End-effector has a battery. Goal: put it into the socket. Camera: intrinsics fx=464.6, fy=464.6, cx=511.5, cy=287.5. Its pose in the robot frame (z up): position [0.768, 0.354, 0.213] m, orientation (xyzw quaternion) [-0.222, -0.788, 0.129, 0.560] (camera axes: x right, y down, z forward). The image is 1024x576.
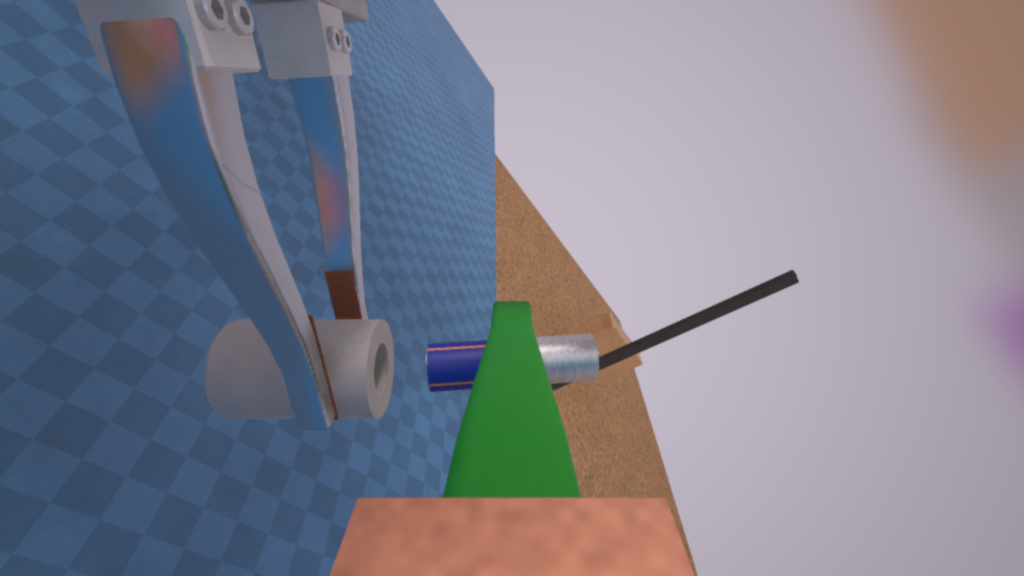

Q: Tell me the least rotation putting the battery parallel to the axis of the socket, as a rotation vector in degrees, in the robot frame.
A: [-1, 5, -4]
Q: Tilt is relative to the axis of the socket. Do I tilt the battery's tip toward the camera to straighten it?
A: No.
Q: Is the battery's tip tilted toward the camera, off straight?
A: Yes.
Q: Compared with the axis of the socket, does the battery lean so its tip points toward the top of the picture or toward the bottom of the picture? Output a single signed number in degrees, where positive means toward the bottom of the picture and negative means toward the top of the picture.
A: 4
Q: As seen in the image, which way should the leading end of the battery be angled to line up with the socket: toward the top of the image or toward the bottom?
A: top
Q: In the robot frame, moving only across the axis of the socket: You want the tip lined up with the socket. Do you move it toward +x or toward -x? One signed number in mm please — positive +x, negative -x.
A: 2.9
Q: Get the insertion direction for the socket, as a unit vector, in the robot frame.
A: [0.27, -0.49, -0.83]
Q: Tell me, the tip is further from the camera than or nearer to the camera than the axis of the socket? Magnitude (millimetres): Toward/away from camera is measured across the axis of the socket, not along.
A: further, 3.2 mm
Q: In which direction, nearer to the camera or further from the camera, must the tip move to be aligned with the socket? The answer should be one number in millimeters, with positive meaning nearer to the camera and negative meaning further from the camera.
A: 3.2
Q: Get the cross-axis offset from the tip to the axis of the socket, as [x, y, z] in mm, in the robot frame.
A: [2.9, -0.4, 1.2]
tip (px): [428, 367]
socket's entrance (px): [381, 368]
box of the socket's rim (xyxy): [374, 342, 388, 394]
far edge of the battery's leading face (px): [430, 367]
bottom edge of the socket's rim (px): [380, 394]
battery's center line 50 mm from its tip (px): [592, 356]
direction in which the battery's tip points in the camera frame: [-0.99, 0.05, -0.10]
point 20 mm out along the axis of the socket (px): [450, 368]
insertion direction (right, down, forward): [-1.00, 0.00, 0.00]
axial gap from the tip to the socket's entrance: 13.1 mm
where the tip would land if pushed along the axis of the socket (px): [384, 367]
